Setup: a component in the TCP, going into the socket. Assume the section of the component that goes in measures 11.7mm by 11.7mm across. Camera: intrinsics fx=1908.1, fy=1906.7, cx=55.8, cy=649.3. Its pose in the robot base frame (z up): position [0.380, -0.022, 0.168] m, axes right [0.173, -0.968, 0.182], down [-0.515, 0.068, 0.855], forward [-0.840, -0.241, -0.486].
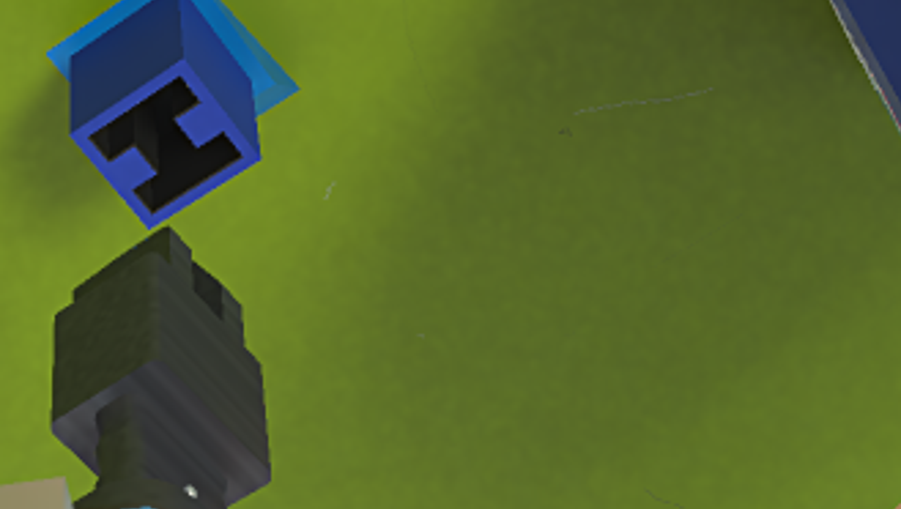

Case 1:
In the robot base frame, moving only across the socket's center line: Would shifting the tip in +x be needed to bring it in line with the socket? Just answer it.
No
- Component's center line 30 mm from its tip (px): (162, 450)

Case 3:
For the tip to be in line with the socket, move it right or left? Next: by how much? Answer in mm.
Right, 1.6 mm

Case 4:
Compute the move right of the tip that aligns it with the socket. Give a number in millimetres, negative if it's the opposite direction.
1.6

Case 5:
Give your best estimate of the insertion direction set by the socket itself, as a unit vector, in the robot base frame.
[-0.22, -0.23, -0.95]
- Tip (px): (156, 256)

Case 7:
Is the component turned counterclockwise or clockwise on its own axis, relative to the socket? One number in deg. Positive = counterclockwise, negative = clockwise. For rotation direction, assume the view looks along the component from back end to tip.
2.3
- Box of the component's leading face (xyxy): [122, 228, 189, 284]

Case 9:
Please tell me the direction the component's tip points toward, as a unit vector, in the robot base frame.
[-0.21, -0.23, -0.95]
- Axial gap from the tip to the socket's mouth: 24.1 mm
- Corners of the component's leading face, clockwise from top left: (122, 253), (160, 228), (189, 259), (151, 284)
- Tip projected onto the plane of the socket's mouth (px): (149, 130)

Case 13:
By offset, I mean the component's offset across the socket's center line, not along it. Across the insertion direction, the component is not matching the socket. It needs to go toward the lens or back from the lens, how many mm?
Back from the lens, 2.2 mm.

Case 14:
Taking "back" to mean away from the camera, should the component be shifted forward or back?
back
